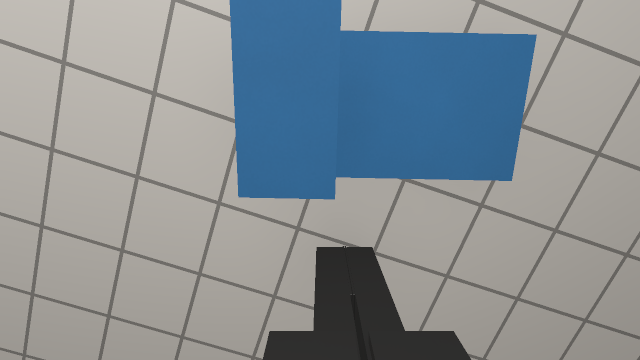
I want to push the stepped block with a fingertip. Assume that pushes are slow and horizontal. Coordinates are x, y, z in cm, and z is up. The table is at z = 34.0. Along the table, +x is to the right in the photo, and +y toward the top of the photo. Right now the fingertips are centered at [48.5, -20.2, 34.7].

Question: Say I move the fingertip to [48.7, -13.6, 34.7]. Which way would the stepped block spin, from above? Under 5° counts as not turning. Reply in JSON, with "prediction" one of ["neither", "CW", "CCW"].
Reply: {"prediction": "neither"}

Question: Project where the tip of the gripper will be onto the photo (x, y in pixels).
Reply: [352, 113]

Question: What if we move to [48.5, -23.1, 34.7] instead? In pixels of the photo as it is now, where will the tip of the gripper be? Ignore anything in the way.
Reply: [342, 319]
